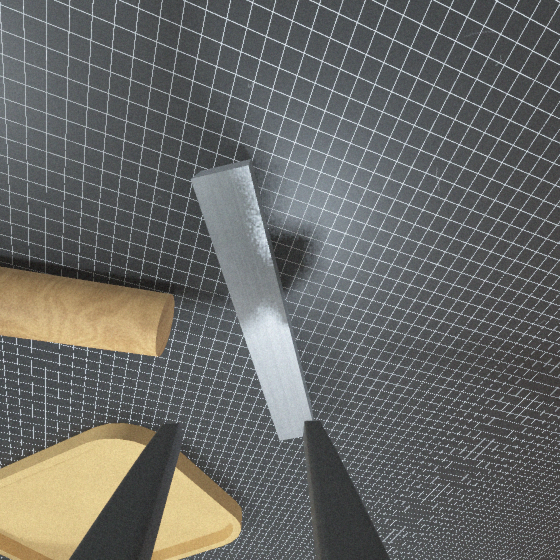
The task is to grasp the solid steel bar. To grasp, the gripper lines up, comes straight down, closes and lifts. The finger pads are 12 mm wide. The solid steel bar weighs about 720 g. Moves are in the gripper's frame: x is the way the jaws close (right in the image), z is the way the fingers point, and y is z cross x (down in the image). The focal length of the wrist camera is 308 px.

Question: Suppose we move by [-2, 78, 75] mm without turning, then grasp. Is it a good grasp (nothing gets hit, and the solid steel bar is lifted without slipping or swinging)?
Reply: No.

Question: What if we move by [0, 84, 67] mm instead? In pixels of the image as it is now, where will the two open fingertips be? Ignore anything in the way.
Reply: [222, 424] and [288, 423]

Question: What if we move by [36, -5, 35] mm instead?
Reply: [276, 355] and [372, 354]

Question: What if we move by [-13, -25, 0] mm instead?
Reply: [131, 381] and [268, 379]

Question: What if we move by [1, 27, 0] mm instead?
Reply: [192, 474] and [302, 472]
